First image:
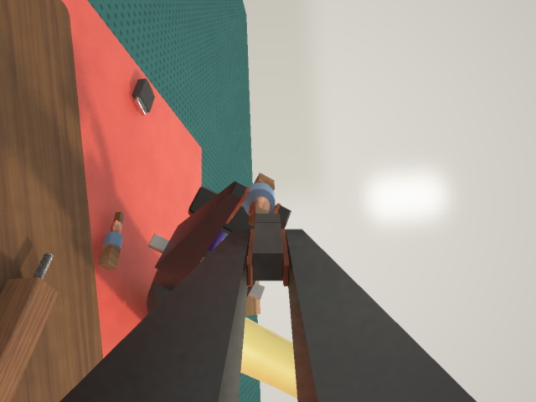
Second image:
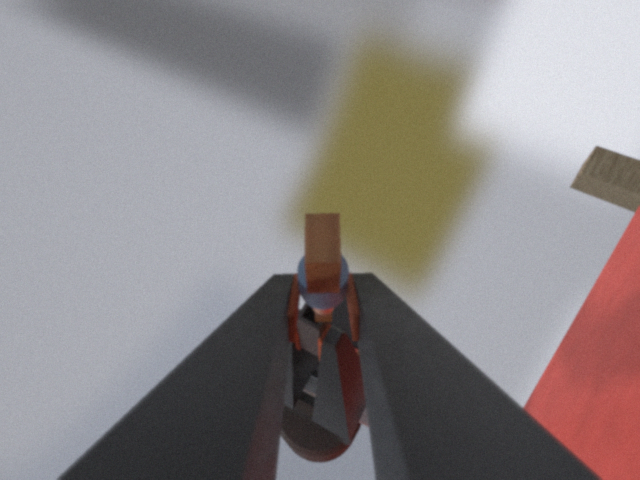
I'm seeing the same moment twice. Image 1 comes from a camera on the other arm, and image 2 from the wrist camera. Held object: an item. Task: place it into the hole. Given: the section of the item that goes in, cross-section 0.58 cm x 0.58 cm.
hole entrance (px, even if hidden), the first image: (267, 224)
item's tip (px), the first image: (258, 221)
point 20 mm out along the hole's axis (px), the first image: (267, 209)
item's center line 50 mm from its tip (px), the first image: (260, 189)
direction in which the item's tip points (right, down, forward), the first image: [0.00, 0.29, -0.96]
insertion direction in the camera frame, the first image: [0.00, 0.29, -0.96]
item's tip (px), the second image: (323, 314)
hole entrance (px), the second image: (313, 313)
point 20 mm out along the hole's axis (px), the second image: (311, 290)
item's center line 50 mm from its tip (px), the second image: (322, 244)
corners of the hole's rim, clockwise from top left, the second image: (309, 301), (325, 309), (317, 324), (301, 316)
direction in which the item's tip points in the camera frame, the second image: [0.01, 0.51, 0.86]
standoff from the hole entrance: 3.0 mm
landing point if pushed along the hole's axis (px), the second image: (323, 317)
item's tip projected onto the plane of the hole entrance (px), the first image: (258, 223)
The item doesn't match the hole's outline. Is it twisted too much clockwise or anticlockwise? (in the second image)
anticlockwise
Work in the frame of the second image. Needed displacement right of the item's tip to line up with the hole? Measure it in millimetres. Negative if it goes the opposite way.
-3.6
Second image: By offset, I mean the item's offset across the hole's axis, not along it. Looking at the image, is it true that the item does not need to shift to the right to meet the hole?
Yes
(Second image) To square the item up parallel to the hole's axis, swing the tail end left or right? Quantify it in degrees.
0 degrees
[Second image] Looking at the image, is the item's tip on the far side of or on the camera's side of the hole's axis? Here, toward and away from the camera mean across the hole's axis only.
camera's side
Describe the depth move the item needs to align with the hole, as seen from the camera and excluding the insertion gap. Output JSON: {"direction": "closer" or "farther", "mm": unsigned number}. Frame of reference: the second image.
{"direction": "farther", "mm": 1.7}
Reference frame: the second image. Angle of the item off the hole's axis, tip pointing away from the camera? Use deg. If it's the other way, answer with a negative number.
0
